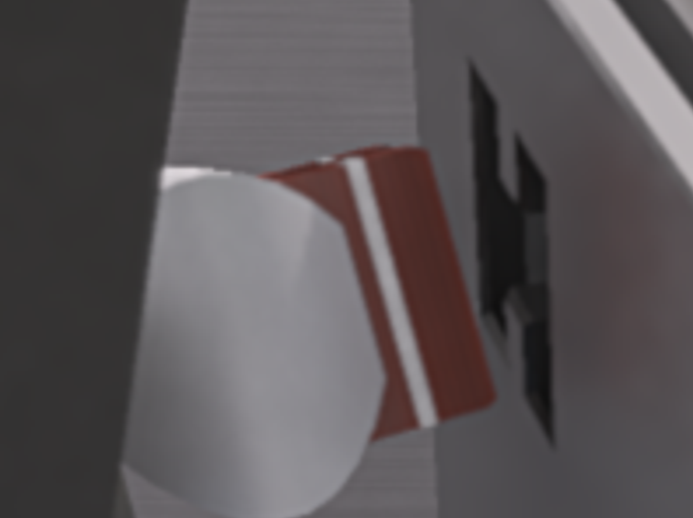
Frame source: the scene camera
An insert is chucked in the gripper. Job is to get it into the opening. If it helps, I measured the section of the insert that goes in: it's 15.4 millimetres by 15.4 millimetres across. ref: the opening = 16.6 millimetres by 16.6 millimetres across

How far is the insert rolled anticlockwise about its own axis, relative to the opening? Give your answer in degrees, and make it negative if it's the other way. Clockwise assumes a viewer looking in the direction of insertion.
25
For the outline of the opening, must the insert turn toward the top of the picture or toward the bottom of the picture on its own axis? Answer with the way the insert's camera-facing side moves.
Down
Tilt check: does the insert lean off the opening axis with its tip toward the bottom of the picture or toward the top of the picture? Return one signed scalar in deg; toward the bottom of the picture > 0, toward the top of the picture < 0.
-7
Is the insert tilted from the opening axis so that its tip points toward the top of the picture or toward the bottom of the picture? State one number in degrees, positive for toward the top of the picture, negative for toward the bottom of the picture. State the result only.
7
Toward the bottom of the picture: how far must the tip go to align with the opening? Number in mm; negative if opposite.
-0.5
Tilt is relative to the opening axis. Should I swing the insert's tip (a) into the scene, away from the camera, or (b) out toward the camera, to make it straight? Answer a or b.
a
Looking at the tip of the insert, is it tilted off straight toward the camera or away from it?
Toward
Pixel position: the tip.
[442, 269]
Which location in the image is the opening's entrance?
[511, 252]
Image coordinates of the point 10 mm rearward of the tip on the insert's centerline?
[277, 315]
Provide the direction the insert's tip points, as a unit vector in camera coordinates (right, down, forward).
[0.92, -0.29, 0.26]
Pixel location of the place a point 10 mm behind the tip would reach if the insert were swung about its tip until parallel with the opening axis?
[273, 292]
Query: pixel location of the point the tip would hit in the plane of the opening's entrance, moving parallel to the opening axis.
[511, 260]
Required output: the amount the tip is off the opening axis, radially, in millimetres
0.5
